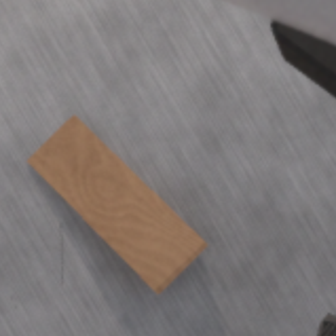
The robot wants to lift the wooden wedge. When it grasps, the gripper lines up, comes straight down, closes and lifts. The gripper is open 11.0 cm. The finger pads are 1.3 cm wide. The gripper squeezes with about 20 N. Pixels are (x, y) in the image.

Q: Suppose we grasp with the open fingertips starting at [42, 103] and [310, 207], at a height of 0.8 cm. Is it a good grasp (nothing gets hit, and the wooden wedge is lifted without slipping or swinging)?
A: No
